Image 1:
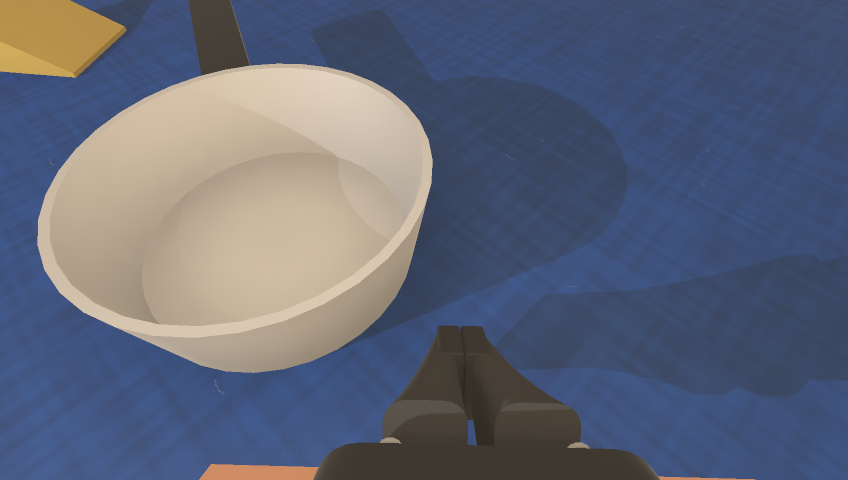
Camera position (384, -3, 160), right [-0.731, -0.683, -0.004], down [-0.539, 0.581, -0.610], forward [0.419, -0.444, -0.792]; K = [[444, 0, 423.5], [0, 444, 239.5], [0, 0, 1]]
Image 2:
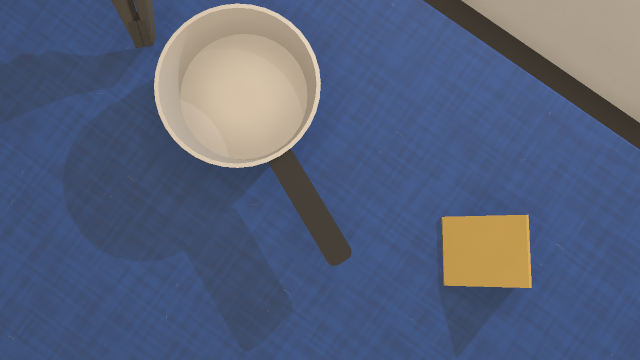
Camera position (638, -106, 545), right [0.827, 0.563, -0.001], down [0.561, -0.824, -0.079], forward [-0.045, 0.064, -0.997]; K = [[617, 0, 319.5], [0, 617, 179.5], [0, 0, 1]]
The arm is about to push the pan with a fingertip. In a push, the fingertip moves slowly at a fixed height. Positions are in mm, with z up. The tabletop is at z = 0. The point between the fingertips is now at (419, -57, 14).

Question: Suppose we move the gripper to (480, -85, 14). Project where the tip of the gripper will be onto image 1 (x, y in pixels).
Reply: (392, 216)

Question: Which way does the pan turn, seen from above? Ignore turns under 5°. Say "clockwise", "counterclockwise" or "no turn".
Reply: counterclockwise
